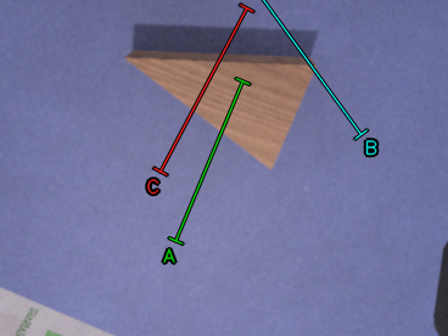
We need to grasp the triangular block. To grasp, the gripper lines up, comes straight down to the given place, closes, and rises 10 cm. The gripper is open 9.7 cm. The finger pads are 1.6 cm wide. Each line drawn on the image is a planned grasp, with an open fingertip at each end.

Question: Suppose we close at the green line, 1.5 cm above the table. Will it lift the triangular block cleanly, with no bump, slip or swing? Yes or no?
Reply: No
